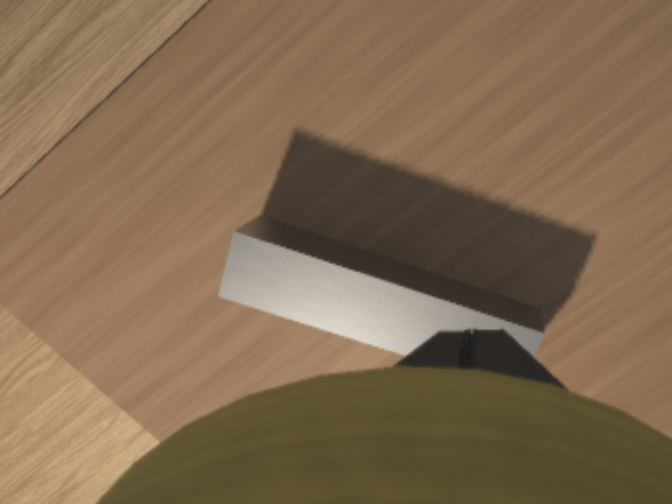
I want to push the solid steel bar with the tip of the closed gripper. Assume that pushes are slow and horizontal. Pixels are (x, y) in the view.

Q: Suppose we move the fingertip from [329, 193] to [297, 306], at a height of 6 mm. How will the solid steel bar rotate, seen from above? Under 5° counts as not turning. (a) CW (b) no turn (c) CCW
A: c

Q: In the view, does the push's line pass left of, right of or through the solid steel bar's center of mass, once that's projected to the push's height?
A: Left of it

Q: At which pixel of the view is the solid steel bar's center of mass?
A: [389, 302]

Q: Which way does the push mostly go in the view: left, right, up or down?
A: down
